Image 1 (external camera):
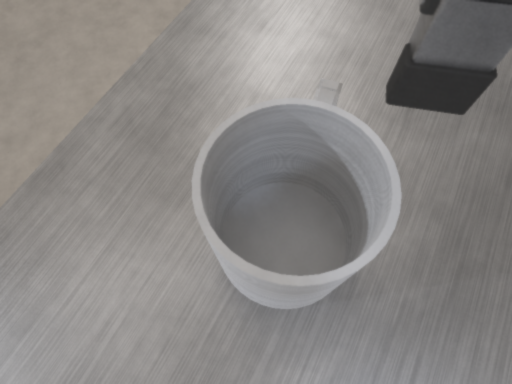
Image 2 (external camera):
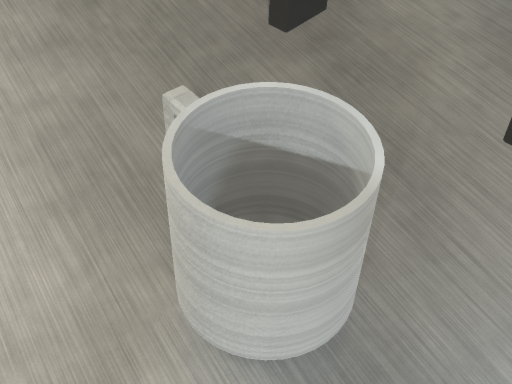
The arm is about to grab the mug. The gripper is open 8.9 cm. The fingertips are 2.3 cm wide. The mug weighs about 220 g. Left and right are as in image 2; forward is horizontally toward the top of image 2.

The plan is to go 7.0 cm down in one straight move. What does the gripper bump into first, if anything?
The mug
